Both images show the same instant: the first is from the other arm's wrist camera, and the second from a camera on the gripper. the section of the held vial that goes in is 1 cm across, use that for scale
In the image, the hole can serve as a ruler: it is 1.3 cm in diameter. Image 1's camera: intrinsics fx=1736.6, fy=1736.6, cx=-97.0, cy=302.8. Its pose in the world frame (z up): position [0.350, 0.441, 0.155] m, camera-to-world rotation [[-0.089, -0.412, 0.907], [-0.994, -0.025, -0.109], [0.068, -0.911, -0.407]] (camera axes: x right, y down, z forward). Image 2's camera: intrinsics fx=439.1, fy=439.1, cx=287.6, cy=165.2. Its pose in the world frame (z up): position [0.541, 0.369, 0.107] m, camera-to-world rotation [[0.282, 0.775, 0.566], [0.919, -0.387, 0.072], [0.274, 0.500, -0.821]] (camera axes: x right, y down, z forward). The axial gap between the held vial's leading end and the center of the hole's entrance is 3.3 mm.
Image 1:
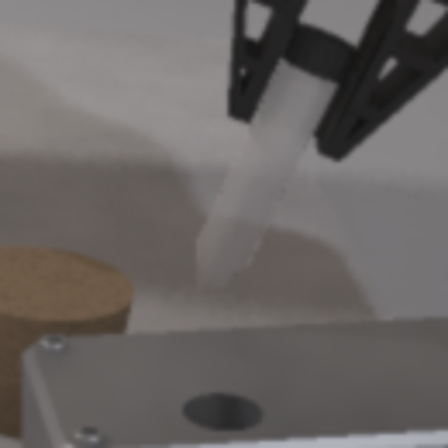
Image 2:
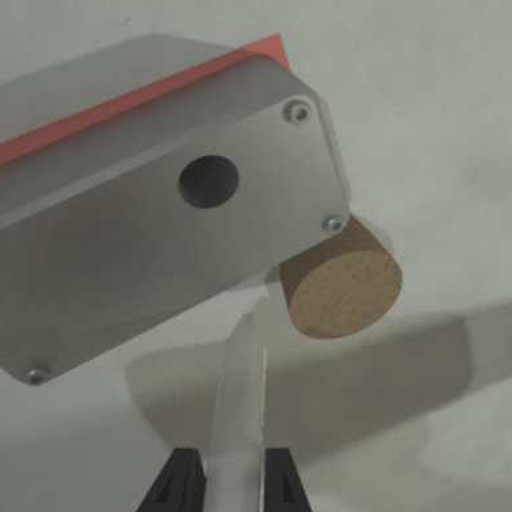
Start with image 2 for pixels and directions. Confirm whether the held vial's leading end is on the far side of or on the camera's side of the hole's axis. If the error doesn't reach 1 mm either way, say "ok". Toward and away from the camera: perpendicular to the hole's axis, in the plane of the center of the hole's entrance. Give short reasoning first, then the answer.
Image 2: tip at (247, 316), hole at (209, 182)
Image 1: tip at (204, 293), hole at (222, 412)
Let g be the gap along the axis, d the offset away from image 2's camera, and s the offset to the right in image 2
s ≈ -2.8 mm
In image 2 it looks 34.5 mm out along the axis: 0.54 g + 0.84 d + 0.02 s = 34.5
In image 1 it looks 21.0 mm out along the axis: 0.88 g + 0.46 d - 0.09 s = 21.0
Solving: g = 3.1 mm, d = 39.1 mm
=> far side
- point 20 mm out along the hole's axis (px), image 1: (230, 298)
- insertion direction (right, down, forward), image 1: [0.02, 0.91, 0.42]
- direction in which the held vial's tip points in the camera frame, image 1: [-0.35, 0.86, 0.37]
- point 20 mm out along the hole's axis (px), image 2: (233, 240)
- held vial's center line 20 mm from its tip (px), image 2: (240, 396)
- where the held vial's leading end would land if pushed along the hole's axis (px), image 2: (244, 306)
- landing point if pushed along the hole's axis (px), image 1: (202, 310)
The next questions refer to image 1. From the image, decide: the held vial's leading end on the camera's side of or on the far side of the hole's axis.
far side
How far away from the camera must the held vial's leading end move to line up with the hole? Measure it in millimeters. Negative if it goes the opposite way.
-38.8
